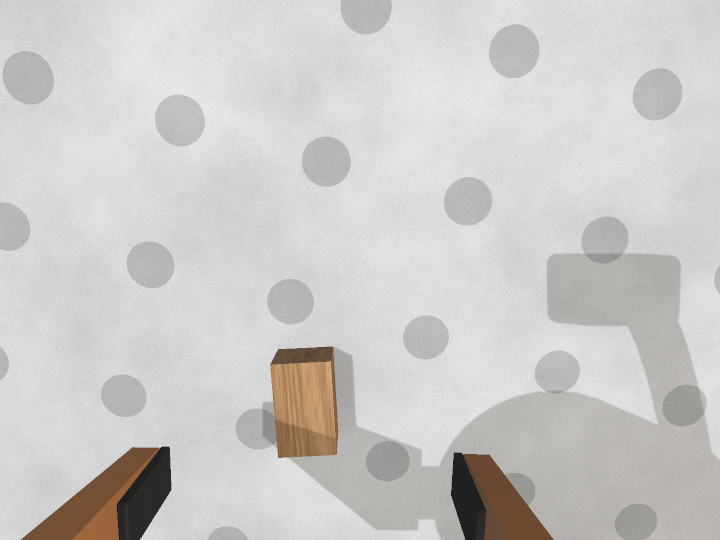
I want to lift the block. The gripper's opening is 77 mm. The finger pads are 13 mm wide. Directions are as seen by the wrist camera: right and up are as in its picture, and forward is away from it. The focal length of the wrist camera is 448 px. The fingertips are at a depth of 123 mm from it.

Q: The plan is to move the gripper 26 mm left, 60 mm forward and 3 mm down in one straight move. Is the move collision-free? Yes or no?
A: No

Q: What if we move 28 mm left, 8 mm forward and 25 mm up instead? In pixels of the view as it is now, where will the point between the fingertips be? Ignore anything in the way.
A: (221, 371)
